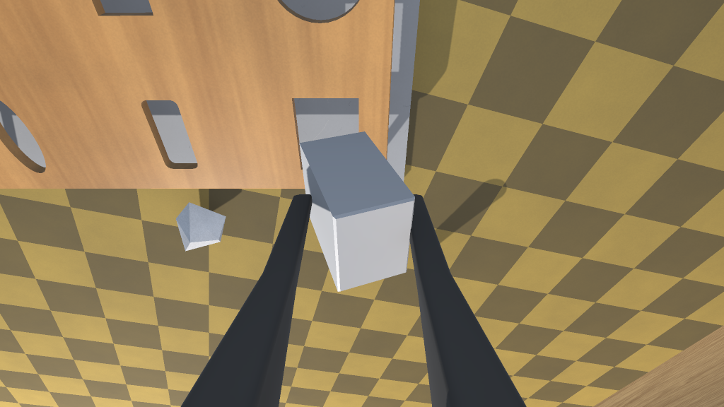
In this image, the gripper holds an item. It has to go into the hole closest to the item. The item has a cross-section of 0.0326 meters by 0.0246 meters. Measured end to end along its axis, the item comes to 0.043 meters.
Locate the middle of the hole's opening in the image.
[327, 136]

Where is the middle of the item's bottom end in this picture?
[334, 173]

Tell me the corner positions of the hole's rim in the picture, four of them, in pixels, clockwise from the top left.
[291, 98], [358, 98], [359, 169], [300, 169]

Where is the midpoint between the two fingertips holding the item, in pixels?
[357, 198]

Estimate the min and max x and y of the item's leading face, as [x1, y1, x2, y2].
[301, 132, 362, 210]

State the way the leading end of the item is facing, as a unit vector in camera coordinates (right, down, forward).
[-0.33, -0.59, 0.73]

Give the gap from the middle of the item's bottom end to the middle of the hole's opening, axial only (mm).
28.8 mm

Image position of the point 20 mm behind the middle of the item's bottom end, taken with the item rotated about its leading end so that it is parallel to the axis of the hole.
[331, 206]

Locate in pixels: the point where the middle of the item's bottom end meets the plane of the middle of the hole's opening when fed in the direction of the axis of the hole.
[338, 136]

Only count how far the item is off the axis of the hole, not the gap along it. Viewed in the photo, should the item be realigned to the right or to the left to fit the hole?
Left

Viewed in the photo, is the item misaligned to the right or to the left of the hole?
Right

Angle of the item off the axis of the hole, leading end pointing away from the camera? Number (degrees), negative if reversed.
+4

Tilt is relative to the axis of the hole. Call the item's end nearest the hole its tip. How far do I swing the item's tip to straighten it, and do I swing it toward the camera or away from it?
4°, toward the camera

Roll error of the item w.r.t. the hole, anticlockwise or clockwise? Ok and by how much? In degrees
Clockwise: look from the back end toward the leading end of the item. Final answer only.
0°

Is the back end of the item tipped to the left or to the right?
right

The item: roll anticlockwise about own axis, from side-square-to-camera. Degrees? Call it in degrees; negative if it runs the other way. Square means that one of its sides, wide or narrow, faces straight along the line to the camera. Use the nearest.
-20

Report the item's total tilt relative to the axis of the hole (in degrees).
20°
